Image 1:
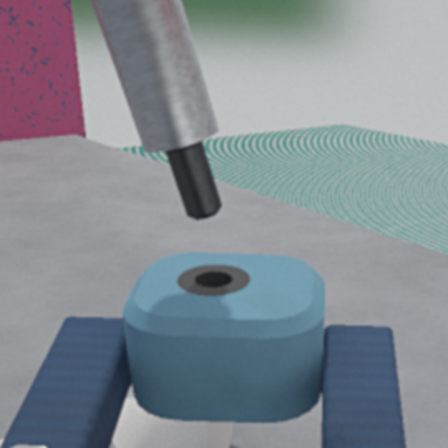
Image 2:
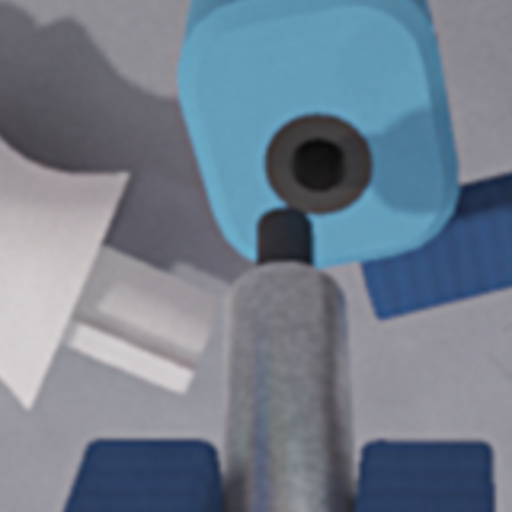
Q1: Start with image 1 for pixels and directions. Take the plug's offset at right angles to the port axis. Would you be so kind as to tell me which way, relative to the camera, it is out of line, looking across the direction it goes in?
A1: Away from the camera
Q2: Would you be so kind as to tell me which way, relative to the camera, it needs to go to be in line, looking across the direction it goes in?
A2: Toward the camera
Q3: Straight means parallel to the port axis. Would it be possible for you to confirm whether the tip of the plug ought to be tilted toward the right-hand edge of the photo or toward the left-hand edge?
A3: It ought to be tilted toward the left-hand edge.
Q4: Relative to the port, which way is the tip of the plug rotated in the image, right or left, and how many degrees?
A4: Right, 14 degrees
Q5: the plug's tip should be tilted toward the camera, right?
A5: no
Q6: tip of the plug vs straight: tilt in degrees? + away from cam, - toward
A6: -5°
